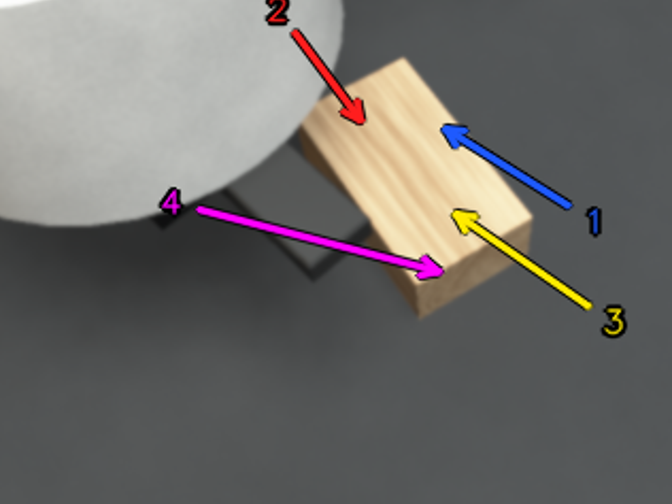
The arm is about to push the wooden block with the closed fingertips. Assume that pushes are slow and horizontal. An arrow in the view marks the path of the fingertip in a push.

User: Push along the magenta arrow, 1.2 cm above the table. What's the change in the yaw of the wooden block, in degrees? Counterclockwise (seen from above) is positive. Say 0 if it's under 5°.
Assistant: 27
